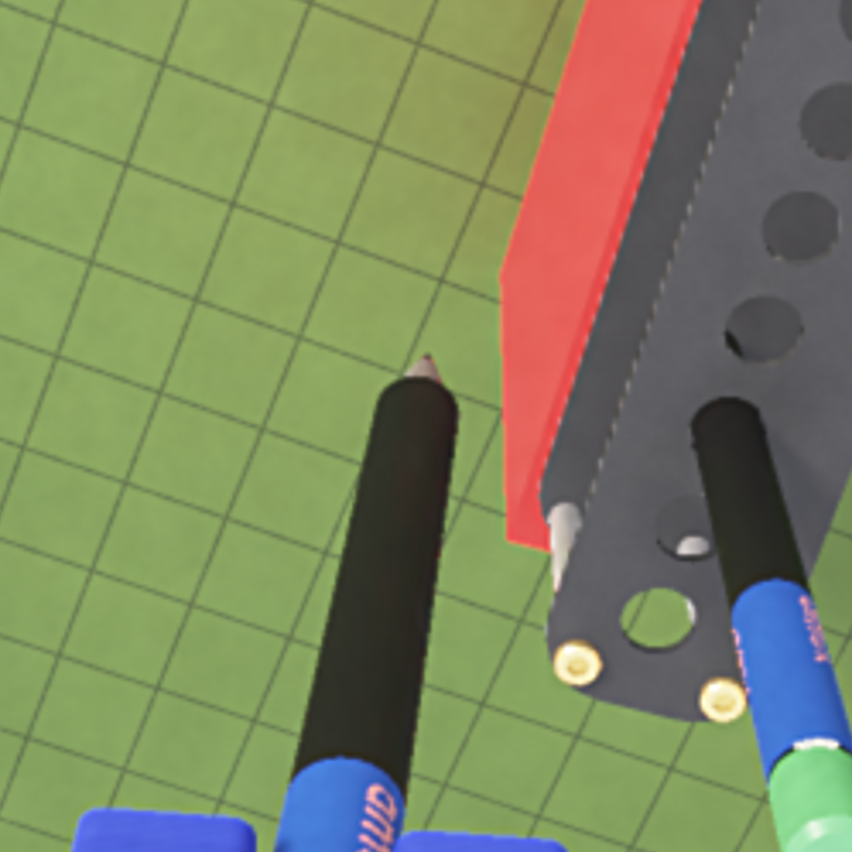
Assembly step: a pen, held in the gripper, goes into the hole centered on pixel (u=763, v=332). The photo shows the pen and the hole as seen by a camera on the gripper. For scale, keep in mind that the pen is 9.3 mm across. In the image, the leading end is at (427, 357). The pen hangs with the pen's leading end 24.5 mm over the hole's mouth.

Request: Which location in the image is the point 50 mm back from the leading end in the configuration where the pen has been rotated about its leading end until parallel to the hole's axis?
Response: (414, 584)
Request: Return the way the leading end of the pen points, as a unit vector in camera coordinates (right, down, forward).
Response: [0.05, -0.31, 0.95]
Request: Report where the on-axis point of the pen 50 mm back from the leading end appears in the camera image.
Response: (386, 582)
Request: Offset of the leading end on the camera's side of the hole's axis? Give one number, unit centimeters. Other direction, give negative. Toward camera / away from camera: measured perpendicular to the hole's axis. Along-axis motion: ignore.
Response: 1.38
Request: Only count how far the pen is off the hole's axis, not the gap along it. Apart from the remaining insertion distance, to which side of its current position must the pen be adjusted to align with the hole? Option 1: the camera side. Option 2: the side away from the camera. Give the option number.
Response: 2
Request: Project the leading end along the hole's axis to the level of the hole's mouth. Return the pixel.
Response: (432, 276)
